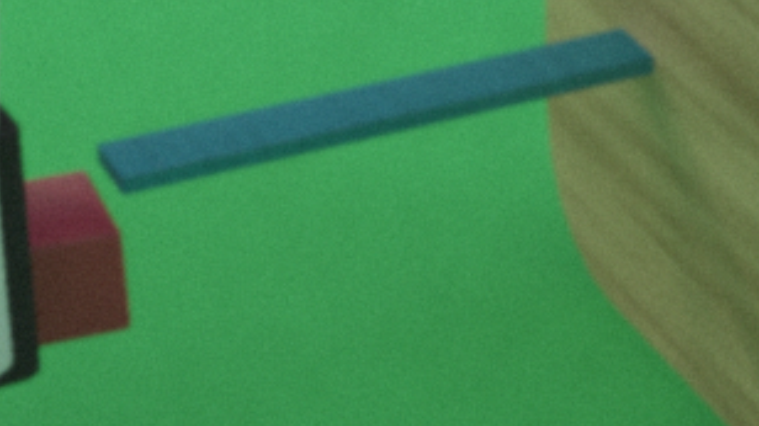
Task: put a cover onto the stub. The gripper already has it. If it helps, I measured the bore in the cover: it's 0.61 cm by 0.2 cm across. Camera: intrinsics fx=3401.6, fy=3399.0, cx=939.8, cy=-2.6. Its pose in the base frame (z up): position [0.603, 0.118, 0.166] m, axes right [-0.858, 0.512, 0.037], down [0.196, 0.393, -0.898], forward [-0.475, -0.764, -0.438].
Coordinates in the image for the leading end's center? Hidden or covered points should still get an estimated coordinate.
(109,247)

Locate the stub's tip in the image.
(110,169)

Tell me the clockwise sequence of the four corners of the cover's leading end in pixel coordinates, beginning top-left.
(86,166), (121,230), (132,331), (98,264)

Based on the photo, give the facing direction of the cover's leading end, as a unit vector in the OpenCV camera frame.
[0.91, -0.16, 0.38]

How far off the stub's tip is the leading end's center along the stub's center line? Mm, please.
1.4 mm

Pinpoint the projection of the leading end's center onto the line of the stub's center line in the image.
(91,174)

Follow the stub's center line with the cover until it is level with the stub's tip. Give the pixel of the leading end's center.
(128,243)

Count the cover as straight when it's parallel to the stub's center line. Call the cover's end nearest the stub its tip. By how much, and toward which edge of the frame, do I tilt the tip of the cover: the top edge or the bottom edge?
2.7° toward the top edge

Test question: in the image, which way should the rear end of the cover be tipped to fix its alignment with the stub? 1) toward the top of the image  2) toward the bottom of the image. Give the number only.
2

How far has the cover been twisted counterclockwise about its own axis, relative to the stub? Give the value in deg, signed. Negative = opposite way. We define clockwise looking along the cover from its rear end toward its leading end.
5.7

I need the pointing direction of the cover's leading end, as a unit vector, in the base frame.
[-0.99, 0.11, 0.01]

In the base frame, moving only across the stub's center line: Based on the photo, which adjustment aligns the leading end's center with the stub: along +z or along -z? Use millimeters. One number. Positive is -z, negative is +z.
-4.4

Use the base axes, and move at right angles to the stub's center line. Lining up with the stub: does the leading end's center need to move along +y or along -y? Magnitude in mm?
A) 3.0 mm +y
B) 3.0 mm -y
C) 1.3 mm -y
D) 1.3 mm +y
B

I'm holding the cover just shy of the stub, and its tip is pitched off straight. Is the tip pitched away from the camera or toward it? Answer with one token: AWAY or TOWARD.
TOWARD

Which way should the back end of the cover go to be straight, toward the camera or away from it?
Toward the camera, by 5.9°.

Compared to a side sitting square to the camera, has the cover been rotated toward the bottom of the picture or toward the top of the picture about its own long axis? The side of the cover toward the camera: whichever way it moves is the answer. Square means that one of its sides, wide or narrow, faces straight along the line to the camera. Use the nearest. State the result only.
Down
